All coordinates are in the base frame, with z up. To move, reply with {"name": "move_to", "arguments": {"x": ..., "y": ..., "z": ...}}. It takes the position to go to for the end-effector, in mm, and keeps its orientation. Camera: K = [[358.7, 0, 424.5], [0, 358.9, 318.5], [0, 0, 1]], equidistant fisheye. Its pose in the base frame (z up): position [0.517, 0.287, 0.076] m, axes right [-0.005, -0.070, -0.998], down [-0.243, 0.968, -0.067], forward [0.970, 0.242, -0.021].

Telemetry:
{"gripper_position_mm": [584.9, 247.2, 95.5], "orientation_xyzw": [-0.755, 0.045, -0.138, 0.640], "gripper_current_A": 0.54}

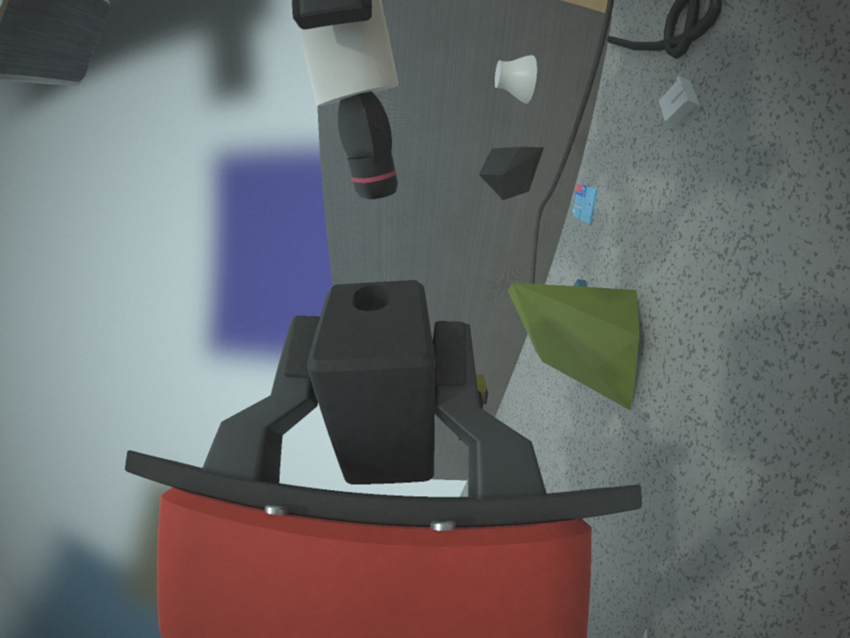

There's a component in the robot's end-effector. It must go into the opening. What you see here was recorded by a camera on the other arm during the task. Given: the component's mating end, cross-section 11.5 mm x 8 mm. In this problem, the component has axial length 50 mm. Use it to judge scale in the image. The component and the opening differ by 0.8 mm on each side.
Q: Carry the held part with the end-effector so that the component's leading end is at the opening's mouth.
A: {"name": "move_to", "arguments": {"x": 595.6, "y": 272.9, "z": 97.1}}

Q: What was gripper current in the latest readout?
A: 0.54 A

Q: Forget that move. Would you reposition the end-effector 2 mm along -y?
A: {"name": "move_to", "arguments": {"x": 584.9, "y": 245.2, "z": 95.5}}
